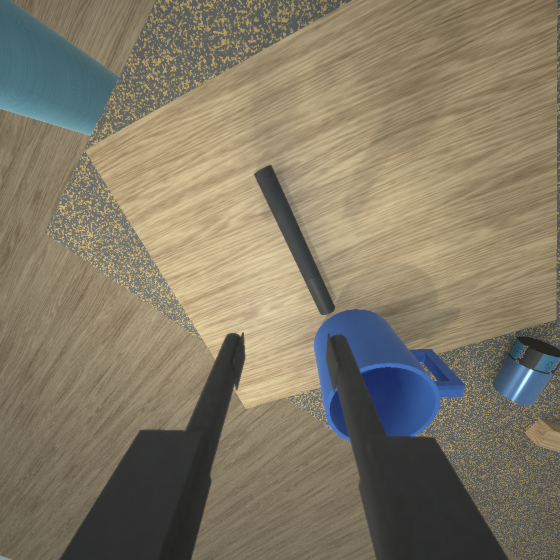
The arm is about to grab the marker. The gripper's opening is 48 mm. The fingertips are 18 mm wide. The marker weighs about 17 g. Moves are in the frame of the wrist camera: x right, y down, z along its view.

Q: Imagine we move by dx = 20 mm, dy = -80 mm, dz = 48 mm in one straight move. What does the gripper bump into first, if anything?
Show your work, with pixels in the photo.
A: Path of the gripper's tip: (285, 345) to (308, 228)
Height above the table: 99 mm to 25 mm
Nothing is in the way.
Answer: Nothing

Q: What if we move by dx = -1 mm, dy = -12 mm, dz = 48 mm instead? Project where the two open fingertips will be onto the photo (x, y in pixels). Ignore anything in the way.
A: (252, 313) and (312, 314)

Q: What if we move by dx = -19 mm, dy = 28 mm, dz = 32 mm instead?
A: (224, 370) and (290, 372)
